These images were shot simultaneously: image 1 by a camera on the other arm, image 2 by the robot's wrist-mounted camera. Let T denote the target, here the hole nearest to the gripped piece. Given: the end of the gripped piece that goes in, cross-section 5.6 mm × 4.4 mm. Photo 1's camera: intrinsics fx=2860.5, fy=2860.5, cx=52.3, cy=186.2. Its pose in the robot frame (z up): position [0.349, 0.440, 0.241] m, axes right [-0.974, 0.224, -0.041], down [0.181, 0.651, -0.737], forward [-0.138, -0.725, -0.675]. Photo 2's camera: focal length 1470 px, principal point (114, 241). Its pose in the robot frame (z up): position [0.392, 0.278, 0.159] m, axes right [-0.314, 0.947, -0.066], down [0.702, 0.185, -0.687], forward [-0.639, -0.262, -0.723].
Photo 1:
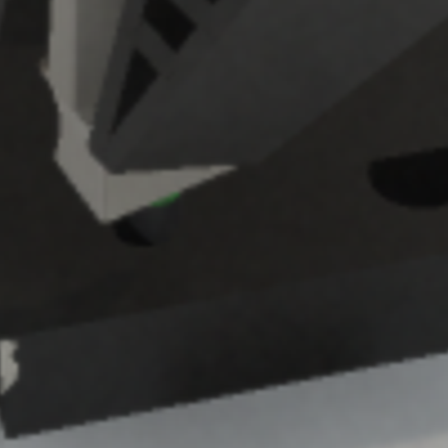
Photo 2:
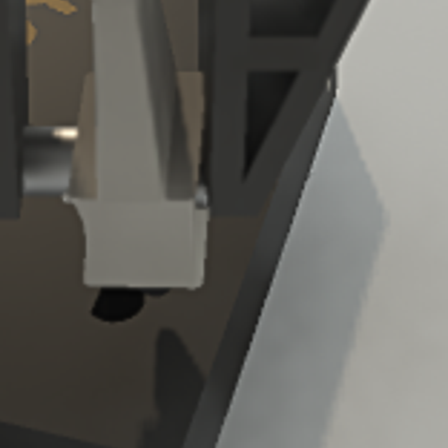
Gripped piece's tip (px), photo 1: (158, 234)
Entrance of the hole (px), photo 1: (143, 225)
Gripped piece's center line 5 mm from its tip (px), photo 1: (153, 197)
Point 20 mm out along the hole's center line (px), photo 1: (139, 69)
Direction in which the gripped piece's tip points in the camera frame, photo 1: [0.13, 0.72, 0.69]
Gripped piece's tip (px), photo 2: (156, 286)
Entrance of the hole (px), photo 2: (114, 299)
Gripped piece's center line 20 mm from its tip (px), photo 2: (140, 149)
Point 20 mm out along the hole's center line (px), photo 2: (100, 152)
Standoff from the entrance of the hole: 0.3 cm
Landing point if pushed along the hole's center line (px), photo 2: (157, 304)
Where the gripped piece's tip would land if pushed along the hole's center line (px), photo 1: (159, 254)
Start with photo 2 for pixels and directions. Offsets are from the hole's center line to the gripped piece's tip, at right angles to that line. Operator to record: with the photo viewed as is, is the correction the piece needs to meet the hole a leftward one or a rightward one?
Leftward
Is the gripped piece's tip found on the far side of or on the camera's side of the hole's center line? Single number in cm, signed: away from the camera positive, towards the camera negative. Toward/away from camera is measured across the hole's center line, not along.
-0.1
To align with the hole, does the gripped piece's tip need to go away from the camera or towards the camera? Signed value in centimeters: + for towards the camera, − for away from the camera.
-0.1
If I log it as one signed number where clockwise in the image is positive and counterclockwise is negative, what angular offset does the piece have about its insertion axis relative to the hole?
-12.3°
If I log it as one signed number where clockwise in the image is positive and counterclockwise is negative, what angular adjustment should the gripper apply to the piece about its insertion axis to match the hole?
12.3°
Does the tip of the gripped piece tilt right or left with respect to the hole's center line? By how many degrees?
1.7 degrees right
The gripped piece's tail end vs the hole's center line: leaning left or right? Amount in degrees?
1.7 degrees left
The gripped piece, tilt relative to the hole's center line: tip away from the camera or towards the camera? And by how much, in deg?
4.8 degrees away
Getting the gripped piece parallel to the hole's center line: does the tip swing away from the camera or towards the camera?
Towards
